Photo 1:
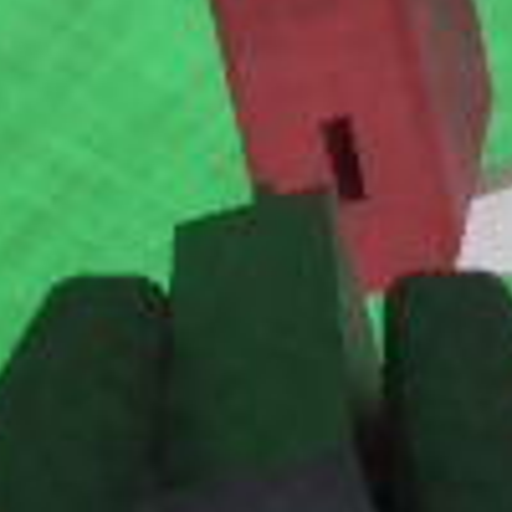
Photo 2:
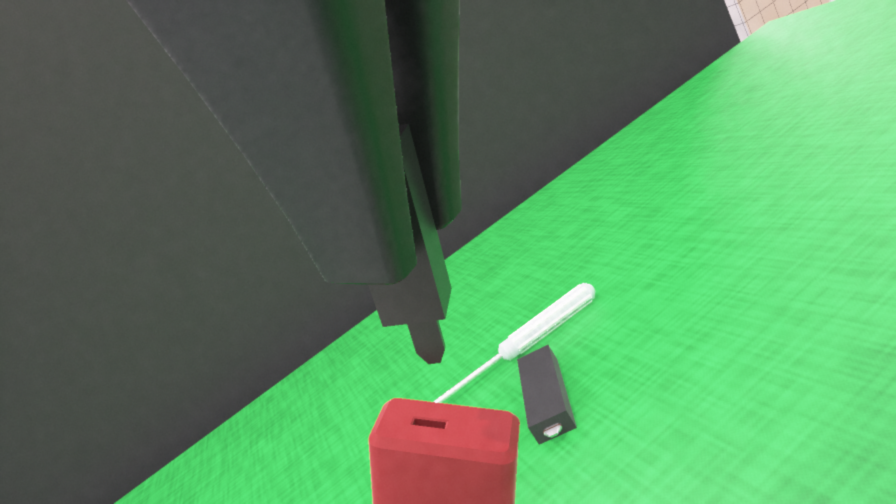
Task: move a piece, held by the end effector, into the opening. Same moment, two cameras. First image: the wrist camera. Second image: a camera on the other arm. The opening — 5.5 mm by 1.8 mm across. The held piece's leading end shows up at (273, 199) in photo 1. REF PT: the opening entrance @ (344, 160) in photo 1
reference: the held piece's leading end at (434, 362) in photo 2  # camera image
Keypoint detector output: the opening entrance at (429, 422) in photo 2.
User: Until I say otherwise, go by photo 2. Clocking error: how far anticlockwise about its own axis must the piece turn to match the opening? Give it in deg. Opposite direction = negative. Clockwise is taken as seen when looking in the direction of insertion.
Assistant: -3

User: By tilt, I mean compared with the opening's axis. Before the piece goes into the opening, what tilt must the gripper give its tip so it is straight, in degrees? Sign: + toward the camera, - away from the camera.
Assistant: +4°

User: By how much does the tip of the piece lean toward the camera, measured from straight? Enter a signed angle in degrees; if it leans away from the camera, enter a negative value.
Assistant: -4°

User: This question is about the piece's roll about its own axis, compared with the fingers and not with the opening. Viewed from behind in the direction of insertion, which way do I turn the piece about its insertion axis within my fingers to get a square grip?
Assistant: Clockwise

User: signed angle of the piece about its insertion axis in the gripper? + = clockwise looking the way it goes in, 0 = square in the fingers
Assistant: -16°

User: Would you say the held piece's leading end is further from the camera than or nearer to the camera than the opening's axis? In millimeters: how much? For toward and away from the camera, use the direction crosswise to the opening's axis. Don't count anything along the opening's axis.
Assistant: 3.1 mm further

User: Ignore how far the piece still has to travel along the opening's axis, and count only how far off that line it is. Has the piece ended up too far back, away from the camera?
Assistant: Yes

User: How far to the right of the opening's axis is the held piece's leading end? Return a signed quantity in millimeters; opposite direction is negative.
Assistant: 1.0

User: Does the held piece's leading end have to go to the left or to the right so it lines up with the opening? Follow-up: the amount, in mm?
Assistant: 1.0 mm left
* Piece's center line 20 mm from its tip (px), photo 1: (278, 356)
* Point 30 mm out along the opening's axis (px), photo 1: (278, 287)
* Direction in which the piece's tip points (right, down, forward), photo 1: [-0.01, -0.29, 0.96]
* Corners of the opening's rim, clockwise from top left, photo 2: (414, 417), (446, 421), (444, 427), (412, 423)
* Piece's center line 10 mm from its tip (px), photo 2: (420, 313)
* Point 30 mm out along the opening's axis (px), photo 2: (426, 258)
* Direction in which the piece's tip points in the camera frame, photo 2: [0.22, 0.87, 0.44]
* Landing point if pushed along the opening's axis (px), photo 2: (435, 410)
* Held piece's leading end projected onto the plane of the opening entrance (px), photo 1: (295, 164)
